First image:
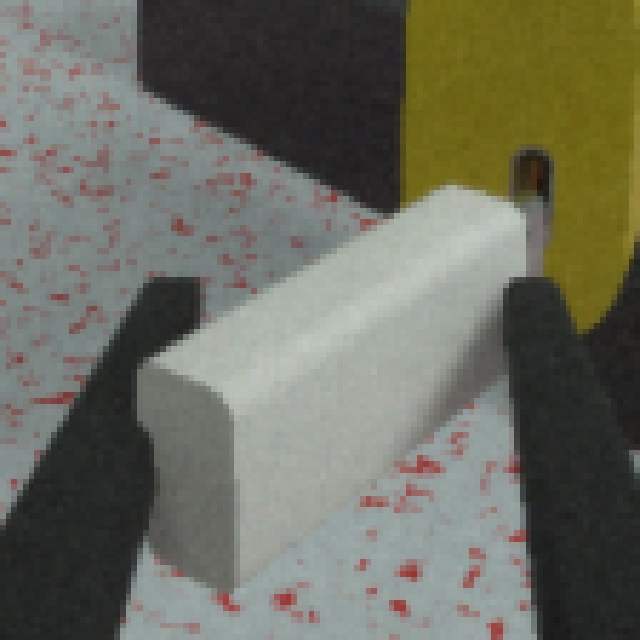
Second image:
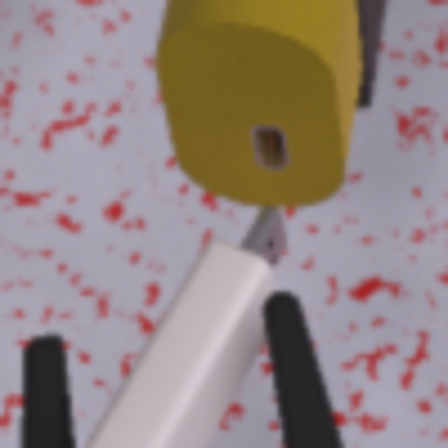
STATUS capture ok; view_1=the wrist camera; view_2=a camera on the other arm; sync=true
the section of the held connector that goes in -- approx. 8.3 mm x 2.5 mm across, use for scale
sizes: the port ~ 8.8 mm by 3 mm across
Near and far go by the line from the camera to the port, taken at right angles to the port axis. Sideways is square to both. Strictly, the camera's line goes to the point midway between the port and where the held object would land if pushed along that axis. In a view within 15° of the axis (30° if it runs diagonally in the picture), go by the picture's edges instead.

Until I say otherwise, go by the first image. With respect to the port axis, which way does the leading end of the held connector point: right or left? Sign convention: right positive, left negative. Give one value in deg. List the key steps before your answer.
Leading end at [532, 241]
30 mm back along its center line: [280, 414]
If it were straight, that would be at [423, 459]
The difference has a component of 149.2 px left
At about 16.53 px/mm, that's 149.2 / 16.53 = 9.0 mm
Its rear end leans asin(9.0 / 30) = 17° that way, so its leading end points right
Answer: +17

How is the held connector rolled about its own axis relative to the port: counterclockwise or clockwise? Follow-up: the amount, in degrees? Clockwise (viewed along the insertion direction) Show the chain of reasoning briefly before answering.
Across its leading end, its midline runs from [530, 289] to [533, 192]
Matched to the port, that would run from [529, 288] to [534, 192]
So it's rolled about 2° counterclockwise
Answer: 2° counterclockwise

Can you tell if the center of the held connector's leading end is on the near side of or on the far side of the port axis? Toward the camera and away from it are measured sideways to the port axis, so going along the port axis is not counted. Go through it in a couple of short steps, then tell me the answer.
The first image: leading end at [532, 241], port at [531, 199]
The second image: leading end at [276, 224], port at [270, 147]
Let g be the gap along the axis, d the offset away from the first image's camera, and s the offset to the right in the first image
s ≈ 1.6 mm
In the first image it looks 2.8 mm out along the axis: 0.46 g + 0.89 d - 0.01 s = 2.8
In the second image it looks 8.3 mm out along the axis: 0.86 g + 0.5 d + 0.11 s = 8.3
Solving: g = 10.9 mm, d = -2.5 mm
Answer: Near side
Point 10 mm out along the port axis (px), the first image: [504, 250]
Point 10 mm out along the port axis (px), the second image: [257, 223]
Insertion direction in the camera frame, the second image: [0.12, -0.83, 0.55]
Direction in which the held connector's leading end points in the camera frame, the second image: [0.43, -0.76, 0.49]
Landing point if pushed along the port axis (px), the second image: [290, 141]
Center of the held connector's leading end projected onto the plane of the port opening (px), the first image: [559, 185]
